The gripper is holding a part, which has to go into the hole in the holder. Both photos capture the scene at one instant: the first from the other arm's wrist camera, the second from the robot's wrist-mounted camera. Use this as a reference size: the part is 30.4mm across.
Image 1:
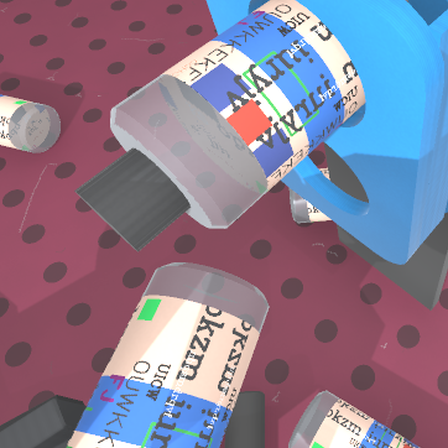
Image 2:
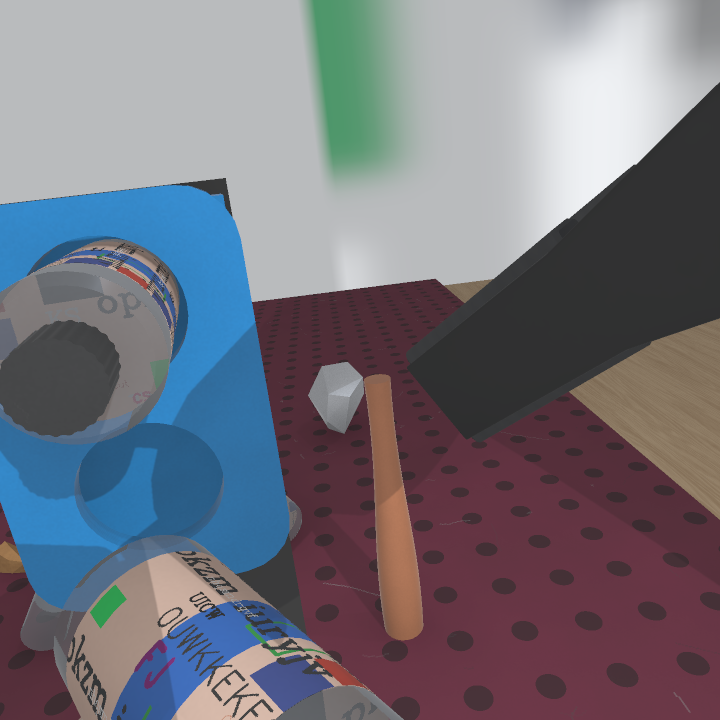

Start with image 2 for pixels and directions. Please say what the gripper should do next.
Swing the part's rear end 25° left and 10° away from the camera, pivoting on its leading end. Then push it straight in.

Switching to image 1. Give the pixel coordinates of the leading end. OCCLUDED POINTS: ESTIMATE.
(215, 284)

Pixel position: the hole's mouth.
(324, 172)

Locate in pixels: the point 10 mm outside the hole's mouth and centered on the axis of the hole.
(300, 195)

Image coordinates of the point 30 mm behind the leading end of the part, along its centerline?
(164, 404)

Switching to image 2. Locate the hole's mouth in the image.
(151, 488)

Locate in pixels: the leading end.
(141, 610)

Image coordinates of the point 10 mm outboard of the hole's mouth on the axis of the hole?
(148, 509)

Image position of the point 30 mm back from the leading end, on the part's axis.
(218, 708)

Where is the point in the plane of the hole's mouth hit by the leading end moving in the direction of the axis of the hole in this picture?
(156, 494)

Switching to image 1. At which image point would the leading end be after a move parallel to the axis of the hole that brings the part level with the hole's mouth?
(326, 177)

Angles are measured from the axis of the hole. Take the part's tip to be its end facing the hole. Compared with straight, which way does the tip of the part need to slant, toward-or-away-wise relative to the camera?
Toward the camera

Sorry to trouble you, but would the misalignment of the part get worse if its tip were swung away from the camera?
Yes

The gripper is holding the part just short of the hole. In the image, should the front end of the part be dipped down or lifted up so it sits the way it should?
down
